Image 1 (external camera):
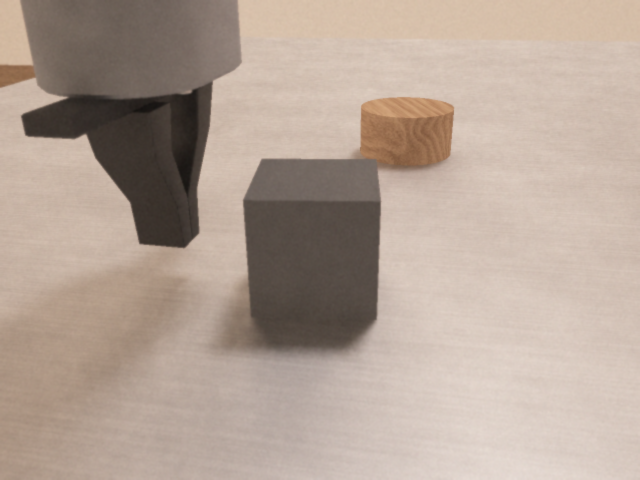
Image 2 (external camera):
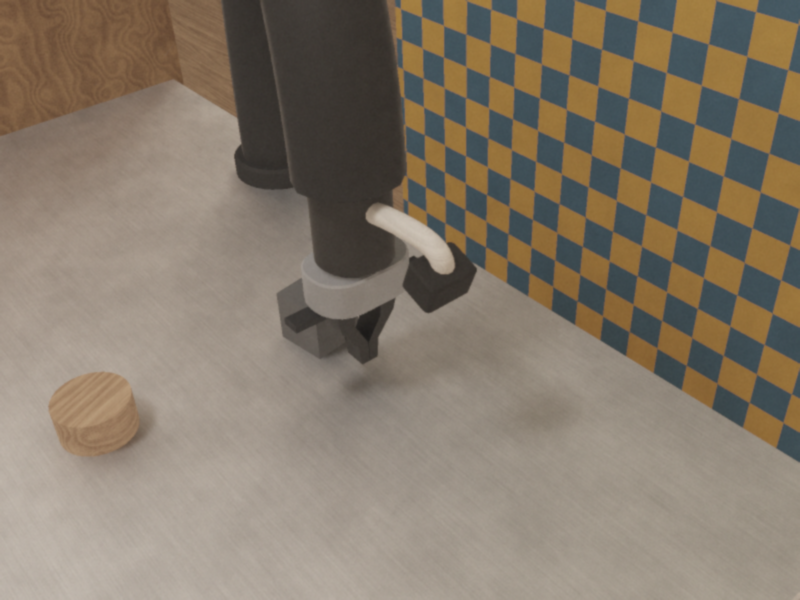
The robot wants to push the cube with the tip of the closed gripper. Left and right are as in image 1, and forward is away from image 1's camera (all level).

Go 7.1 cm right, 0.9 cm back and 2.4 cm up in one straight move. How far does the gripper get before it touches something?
About 2.4 cm
